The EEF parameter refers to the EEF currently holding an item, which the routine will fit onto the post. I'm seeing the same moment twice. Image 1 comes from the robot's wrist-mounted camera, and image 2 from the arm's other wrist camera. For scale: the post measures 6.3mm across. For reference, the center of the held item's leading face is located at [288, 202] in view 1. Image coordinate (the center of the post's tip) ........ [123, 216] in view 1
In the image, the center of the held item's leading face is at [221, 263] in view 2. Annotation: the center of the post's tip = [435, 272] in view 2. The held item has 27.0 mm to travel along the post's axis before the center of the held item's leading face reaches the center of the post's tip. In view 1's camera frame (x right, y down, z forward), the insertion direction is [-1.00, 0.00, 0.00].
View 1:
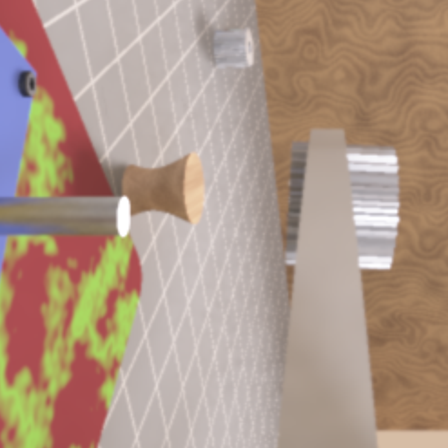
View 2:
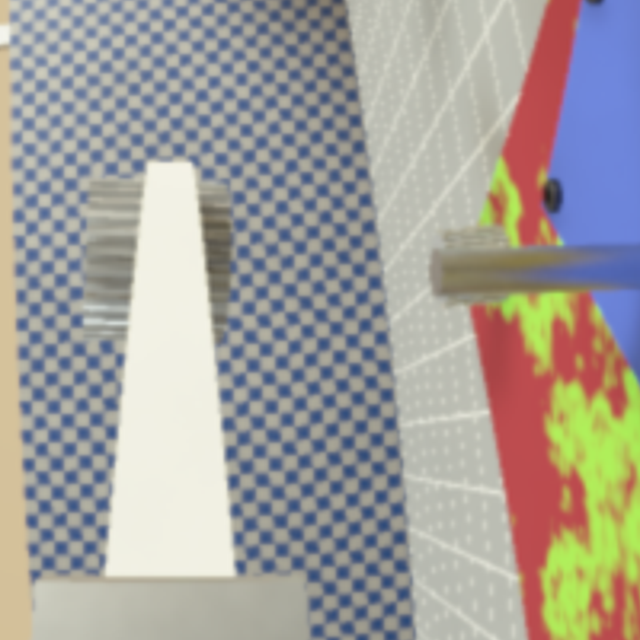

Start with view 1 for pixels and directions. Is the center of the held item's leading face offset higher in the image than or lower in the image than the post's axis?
Higher

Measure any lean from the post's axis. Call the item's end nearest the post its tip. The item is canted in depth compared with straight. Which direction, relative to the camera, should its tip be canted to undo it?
Away from the camera

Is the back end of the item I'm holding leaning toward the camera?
No.

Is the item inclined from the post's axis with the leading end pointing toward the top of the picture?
Yes

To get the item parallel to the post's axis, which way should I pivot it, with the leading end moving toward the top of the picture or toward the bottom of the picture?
Down

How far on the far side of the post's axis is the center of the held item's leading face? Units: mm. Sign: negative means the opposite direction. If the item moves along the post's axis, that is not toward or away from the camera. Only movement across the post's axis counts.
+1

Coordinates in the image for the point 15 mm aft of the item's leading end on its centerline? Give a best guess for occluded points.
[378, 206]

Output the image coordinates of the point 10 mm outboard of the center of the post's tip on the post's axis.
[184, 216]

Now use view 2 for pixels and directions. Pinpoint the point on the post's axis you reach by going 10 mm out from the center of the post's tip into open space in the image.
[358, 274]

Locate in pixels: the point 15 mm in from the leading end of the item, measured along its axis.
[101, 259]

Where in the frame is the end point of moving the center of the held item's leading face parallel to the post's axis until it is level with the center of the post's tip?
[431, 260]

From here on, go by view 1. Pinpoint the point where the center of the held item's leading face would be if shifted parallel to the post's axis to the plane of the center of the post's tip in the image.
[125, 202]
